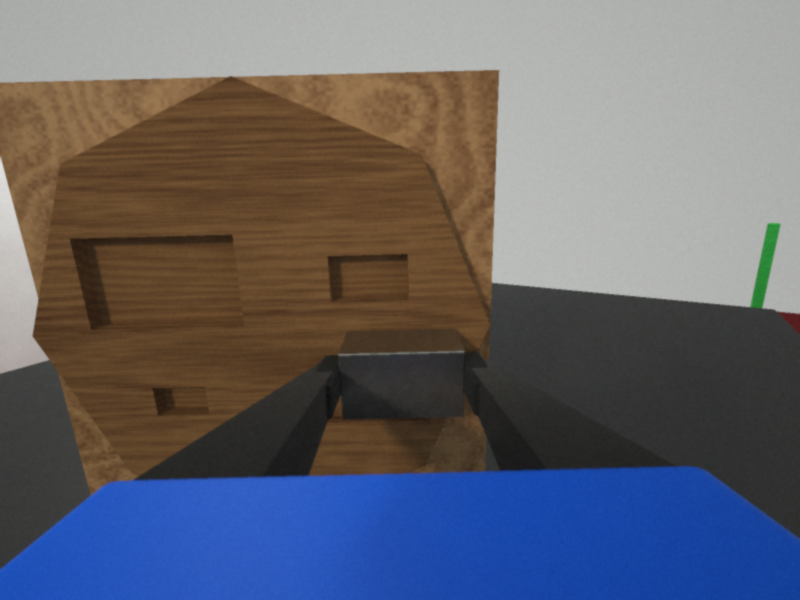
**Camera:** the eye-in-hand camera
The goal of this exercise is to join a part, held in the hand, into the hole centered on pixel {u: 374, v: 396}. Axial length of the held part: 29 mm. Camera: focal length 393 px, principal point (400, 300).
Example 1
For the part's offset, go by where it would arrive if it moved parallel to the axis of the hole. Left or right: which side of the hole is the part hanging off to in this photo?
right

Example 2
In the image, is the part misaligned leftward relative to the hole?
No

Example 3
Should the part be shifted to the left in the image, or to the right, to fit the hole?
It should be shifted to the left.

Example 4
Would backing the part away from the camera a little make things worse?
No
